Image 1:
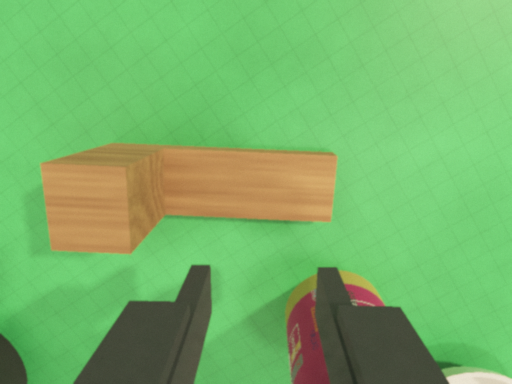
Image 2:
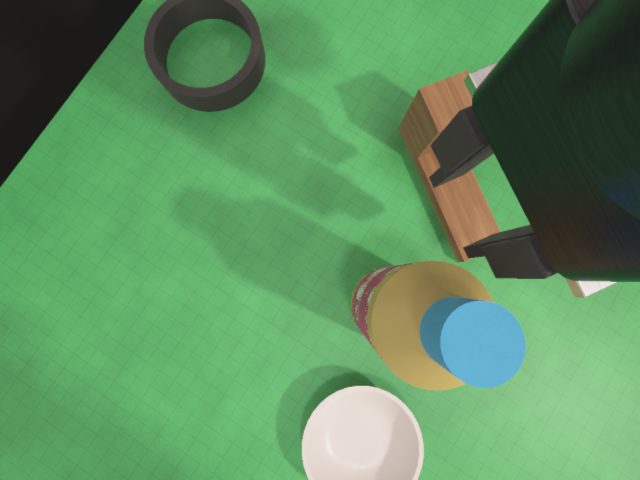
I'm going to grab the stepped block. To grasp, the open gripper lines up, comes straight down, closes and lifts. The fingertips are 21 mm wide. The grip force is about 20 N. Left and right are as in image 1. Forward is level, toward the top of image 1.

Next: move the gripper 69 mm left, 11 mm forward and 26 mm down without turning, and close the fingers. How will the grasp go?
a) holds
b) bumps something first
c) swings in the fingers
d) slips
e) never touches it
a
